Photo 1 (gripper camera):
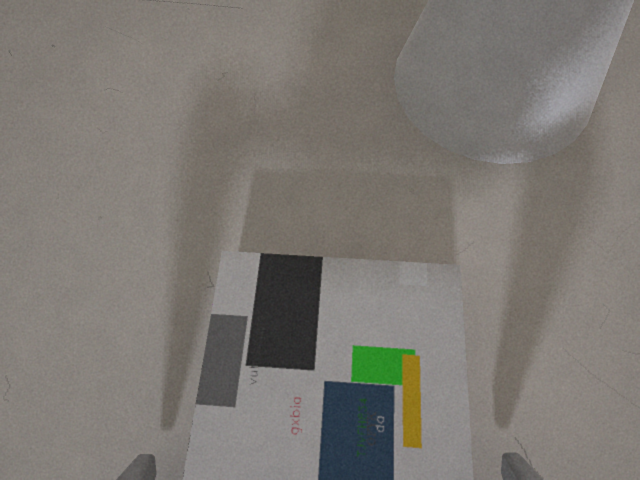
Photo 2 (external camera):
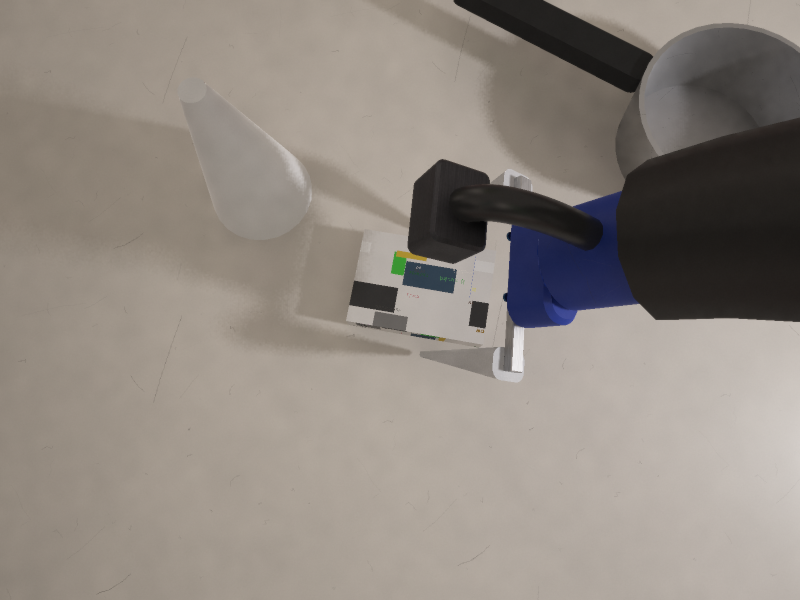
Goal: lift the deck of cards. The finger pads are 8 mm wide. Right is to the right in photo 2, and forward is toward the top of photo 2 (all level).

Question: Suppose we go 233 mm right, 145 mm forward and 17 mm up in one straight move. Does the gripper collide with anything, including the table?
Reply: Yes
